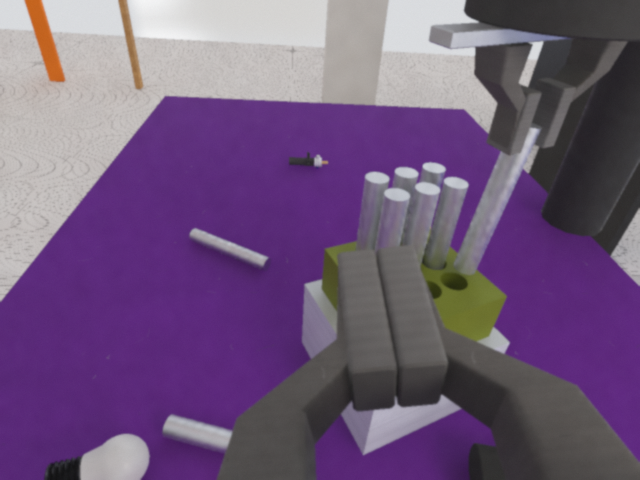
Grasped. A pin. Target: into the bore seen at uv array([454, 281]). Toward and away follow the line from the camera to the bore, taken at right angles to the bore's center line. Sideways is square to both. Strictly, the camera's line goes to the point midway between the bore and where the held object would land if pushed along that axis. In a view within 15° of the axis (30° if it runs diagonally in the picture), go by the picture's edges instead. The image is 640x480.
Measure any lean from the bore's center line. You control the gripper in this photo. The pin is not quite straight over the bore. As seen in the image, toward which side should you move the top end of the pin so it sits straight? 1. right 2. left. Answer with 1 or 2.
2
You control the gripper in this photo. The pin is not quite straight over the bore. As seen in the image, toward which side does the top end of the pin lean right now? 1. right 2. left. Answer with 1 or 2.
1
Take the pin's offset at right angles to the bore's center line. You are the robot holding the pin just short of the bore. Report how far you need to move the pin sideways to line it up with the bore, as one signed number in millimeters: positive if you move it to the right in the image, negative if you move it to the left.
-3 mm
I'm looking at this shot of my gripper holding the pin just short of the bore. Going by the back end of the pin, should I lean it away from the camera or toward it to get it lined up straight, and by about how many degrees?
Toward the camera, 5°
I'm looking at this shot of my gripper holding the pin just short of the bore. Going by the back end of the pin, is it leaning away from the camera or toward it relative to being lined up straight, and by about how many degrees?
Away from the camera, 5°
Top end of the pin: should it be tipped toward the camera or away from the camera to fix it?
toward
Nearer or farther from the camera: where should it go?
nearer
